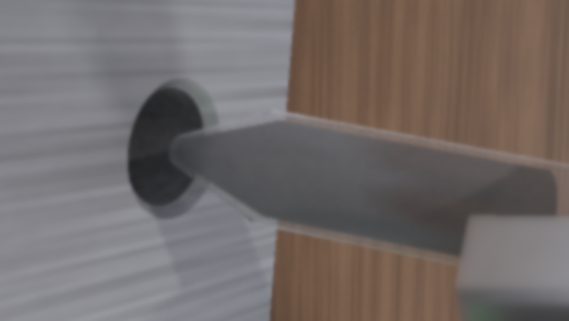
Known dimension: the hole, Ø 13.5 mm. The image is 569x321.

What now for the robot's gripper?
It's lined up and straight, so guide it straight in.
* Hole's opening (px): (175, 149)
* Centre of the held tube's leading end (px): (177, 150)
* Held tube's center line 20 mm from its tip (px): (338, 181)
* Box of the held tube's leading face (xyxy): [168, 136, 186, 164]
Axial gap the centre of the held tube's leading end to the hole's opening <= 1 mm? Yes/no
Yes
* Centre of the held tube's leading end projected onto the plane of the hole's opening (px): (175, 149)
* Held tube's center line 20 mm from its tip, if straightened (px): (335, 185)
